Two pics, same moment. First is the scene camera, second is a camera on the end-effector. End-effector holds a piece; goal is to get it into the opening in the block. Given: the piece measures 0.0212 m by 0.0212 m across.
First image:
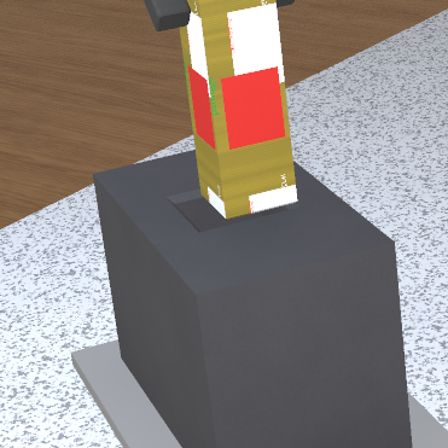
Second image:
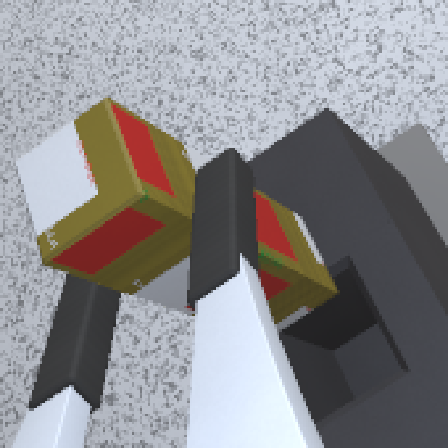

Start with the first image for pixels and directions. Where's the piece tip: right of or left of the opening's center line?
right
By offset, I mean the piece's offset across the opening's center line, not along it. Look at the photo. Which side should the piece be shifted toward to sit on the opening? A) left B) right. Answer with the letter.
A
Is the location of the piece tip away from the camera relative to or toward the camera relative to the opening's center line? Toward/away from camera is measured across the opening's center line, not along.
toward
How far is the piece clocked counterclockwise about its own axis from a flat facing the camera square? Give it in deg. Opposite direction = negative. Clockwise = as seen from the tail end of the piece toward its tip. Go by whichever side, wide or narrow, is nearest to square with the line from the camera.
18
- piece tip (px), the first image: [248, 199]
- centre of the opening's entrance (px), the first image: [231, 201]
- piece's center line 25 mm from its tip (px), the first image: [239, 116]
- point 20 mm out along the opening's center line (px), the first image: [223, 138]
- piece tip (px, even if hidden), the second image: [284, 278]
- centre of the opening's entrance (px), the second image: [324, 344]
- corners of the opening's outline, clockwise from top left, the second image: [257, 323], [345, 265], [398, 368], [302, 429]
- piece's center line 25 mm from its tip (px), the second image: [236, 255]
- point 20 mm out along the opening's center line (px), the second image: [289, 331]
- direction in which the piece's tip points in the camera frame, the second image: [0.44, 0.44, 0.78]
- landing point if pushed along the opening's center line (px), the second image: [295, 283]
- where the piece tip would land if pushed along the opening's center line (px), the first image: [251, 220]
